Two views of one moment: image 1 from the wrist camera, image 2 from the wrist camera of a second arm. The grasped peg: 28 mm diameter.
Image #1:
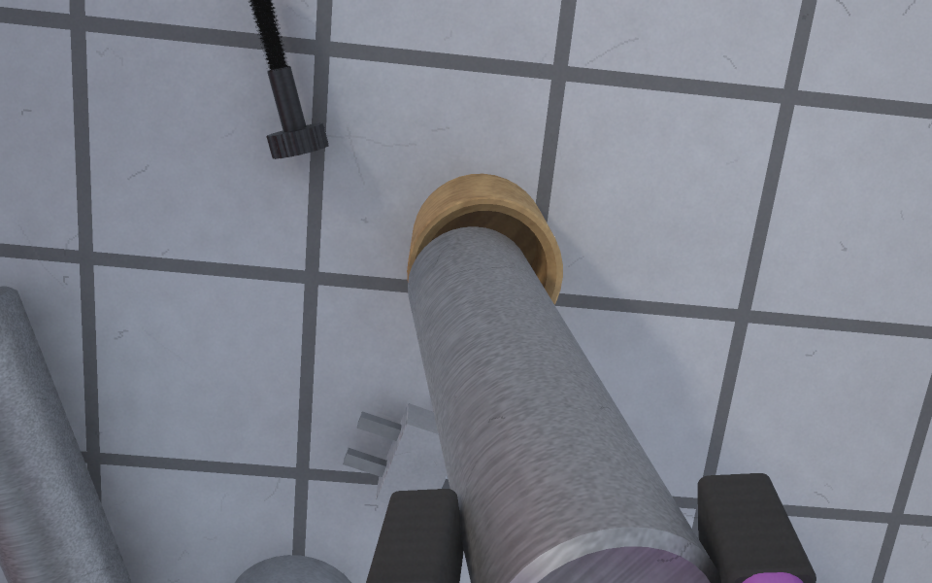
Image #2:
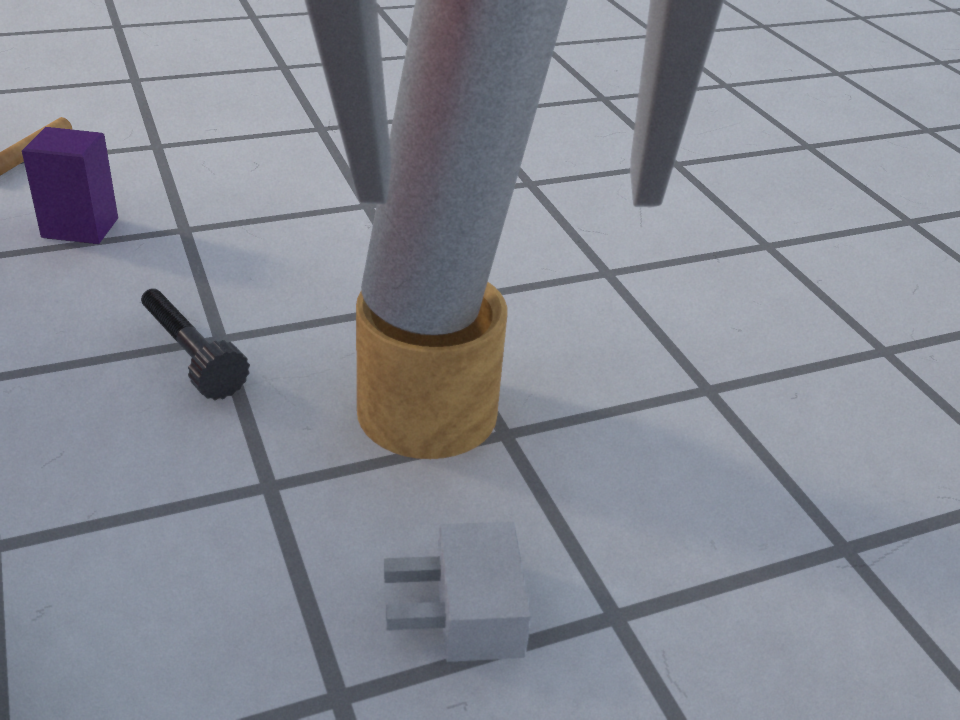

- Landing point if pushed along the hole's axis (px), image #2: [419, 311]
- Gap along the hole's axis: 0.3 cm
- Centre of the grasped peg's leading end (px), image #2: [419, 300]
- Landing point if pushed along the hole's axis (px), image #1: [468, 279]
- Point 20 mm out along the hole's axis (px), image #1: [490, 301]
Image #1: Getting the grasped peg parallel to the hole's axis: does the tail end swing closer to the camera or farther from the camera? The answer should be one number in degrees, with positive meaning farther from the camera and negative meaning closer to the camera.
-7
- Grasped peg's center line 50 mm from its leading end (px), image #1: [513, 394]
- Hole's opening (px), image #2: [432, 305]
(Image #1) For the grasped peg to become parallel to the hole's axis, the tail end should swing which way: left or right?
Left
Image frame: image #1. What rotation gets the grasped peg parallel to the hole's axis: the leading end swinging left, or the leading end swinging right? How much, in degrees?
Right, 6 degrees
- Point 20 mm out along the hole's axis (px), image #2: [435, 232]
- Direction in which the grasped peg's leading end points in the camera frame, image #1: [-0.15, -0.39, 0.91]
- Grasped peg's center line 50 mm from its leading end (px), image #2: [465, 107]
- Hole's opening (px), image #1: [485, 274]
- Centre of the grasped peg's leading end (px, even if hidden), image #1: [468, 283]
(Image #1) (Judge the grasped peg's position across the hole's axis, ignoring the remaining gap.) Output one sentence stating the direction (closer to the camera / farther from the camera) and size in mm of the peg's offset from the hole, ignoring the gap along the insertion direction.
The peg is 1 mm farther from the camera.
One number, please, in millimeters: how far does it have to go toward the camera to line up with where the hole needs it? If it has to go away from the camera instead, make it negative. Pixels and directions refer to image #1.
+1 mm
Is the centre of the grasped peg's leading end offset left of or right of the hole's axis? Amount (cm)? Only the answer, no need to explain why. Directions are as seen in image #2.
Left, 0.3 cm
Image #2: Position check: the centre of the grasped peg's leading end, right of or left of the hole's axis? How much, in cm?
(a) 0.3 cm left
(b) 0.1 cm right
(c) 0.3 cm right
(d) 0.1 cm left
a
